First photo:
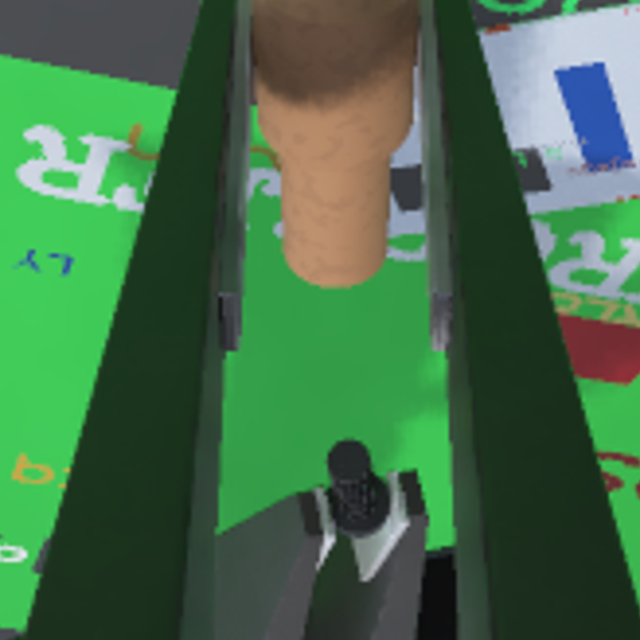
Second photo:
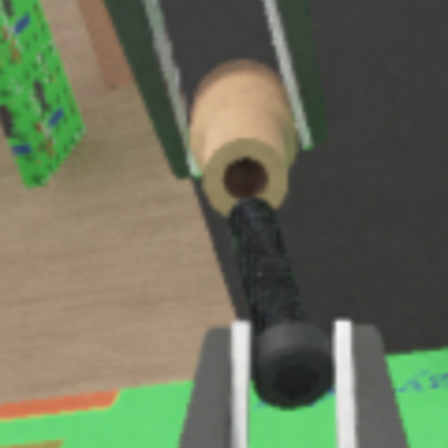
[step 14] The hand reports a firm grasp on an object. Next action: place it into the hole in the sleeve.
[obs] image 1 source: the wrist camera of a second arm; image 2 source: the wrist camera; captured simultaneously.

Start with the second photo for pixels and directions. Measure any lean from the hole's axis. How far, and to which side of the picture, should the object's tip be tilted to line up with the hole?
8° to the right
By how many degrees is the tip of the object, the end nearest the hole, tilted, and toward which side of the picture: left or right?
8° to the left
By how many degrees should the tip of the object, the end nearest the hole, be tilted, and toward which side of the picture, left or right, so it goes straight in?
8° to the right
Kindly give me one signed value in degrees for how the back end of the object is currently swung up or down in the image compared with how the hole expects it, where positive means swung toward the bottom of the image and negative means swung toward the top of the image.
+18°
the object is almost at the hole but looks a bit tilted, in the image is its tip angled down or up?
its tip is angled up.
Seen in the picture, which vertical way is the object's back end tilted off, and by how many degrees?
Down, 18°
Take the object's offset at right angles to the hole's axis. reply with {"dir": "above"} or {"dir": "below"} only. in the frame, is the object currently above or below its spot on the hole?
{"dir": "above"}
